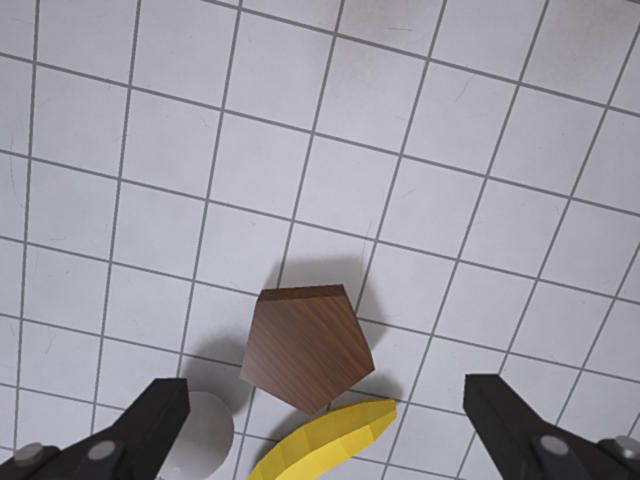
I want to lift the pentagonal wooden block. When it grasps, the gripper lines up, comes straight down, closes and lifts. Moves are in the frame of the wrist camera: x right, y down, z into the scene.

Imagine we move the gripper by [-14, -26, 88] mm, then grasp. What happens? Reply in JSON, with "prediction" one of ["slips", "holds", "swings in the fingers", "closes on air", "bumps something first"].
{"prediction": "closes on air"}

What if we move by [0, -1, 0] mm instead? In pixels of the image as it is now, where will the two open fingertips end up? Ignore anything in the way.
[189, 392] and [463, 388]

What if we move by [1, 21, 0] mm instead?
[191, 467] and [465, 464]
